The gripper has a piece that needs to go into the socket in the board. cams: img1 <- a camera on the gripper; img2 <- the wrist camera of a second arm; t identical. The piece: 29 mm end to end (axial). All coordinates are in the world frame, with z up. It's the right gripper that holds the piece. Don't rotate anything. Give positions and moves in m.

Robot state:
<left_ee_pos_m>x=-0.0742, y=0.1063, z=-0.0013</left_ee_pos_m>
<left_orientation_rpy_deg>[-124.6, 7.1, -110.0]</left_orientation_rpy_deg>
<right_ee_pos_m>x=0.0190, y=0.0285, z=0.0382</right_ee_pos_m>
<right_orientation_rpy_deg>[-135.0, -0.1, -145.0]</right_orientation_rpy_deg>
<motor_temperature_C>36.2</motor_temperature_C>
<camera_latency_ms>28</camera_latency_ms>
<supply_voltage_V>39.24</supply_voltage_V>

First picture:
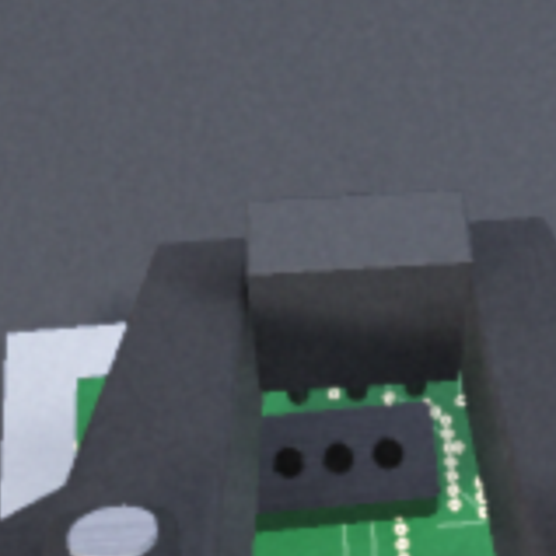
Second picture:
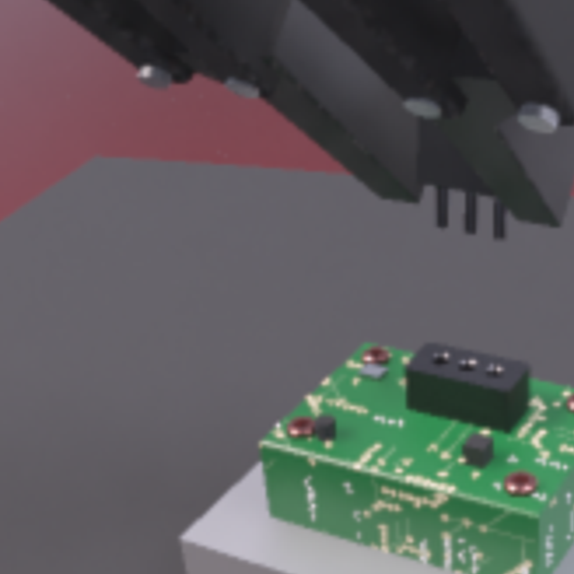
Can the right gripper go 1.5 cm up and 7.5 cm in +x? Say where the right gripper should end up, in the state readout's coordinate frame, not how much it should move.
x=0.0940, y=0.0285, z=0.0532
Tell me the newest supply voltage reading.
39.24 V
